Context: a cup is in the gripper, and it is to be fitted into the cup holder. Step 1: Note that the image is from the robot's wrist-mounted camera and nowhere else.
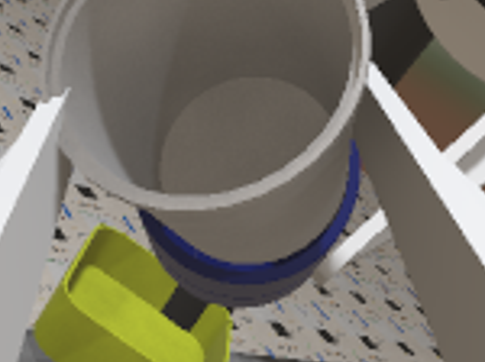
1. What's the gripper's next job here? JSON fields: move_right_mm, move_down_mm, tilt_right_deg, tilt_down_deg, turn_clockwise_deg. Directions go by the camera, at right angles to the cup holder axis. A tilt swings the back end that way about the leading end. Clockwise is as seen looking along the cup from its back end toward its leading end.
{"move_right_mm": -1.0, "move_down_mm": -2.2, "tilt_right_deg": 11, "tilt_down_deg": 6, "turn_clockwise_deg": 0}

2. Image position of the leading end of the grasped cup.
[250, 162]

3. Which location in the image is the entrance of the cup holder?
[244, 158]

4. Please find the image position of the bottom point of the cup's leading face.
[251, 263]

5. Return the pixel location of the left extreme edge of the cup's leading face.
[156, 169]

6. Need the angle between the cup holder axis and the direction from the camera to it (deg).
15

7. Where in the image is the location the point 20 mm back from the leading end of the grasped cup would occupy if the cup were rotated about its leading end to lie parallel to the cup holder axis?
[254, 131]

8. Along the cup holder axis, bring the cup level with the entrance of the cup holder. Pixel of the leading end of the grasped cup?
[249, 169]

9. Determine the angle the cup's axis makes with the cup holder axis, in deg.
13
